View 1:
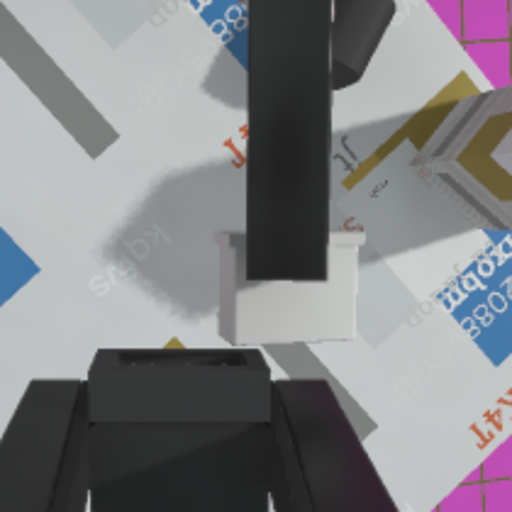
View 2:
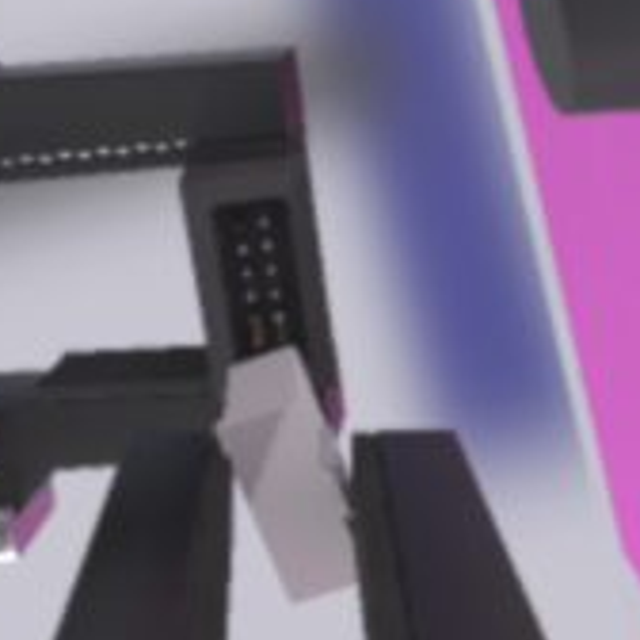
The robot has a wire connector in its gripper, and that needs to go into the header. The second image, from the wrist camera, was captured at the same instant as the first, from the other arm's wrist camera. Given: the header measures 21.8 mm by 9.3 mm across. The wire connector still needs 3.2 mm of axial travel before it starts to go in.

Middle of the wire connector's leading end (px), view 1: (286, 338)
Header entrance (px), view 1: (179, 358)
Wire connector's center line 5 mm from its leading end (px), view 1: (286, 308)
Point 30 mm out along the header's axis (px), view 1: (179, 173)
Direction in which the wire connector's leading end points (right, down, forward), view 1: [0.00, 0.99, 0.11]
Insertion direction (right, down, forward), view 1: [0.00, 0.99, 0.11]
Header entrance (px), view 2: (261, 287)
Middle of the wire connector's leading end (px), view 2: (291, 431)
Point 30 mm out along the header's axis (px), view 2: (257, 396)
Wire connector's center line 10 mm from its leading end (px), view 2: (292, 472)
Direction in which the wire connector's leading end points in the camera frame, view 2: [0.02, -0.30, 0.95]
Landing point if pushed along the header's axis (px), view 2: (290, 419)
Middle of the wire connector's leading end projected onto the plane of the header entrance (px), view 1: (285, 357)
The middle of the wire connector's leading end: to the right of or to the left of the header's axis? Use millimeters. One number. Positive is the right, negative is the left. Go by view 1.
17
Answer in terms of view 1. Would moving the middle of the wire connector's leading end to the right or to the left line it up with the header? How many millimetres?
17 mm left
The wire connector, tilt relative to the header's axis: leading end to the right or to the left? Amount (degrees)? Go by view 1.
0.0 degrees
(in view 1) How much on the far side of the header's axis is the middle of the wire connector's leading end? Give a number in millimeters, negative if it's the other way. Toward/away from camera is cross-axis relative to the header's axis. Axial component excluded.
3
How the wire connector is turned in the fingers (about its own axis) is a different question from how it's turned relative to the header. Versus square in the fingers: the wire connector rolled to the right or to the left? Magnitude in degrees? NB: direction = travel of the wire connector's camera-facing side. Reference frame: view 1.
20.1 degrees right
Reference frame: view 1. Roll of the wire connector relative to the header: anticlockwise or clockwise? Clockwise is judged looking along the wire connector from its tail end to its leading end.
Anticlockwise
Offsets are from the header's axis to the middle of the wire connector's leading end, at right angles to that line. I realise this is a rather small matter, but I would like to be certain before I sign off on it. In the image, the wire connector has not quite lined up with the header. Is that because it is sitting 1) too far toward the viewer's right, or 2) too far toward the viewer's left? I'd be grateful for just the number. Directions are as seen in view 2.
1
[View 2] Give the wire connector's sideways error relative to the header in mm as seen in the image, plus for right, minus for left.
+4 mm
